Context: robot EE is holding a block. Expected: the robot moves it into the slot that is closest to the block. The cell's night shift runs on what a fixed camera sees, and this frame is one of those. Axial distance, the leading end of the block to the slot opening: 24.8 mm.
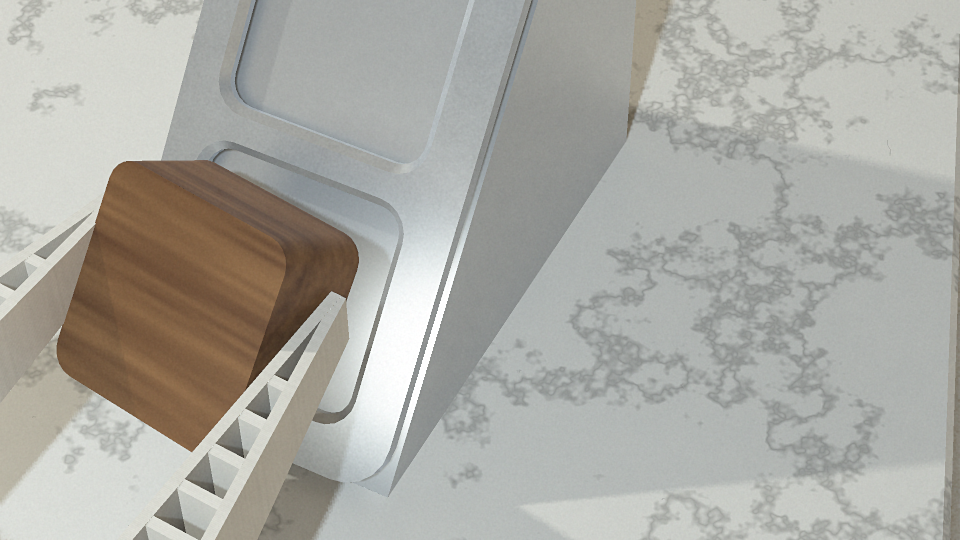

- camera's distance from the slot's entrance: 54.4 cm
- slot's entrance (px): (274, 282)
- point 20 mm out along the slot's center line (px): (235, 292)
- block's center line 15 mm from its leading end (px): (200, 305)
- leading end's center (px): (242, 301)
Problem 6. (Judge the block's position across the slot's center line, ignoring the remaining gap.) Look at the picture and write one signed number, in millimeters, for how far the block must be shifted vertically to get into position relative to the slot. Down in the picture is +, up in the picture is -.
-2.4 mm
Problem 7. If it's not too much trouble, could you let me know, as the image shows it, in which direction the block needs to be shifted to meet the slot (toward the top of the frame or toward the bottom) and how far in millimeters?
Toward the top of the frame, 2.4 mm
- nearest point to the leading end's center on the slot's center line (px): (225, 295)
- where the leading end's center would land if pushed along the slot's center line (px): (291, 288)
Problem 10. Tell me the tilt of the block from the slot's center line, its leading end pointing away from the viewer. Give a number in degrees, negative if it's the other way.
-9
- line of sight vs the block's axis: 38 deg
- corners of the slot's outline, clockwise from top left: (208, 141), (402, 215), (340, 423), (153, 345)
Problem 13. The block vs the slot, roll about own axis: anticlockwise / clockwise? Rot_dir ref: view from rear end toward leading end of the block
clockwise
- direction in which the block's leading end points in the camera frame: [0.53, -0.05, 0.85]
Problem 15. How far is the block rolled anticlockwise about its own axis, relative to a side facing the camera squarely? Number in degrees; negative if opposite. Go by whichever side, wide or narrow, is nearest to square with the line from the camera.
-29
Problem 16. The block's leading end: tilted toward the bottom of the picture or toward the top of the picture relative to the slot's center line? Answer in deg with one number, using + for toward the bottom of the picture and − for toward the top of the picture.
+6
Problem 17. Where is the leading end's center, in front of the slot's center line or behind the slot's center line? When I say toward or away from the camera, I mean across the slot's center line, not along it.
in front
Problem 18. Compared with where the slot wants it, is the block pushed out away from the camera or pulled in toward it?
Pulled in
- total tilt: 11 deg
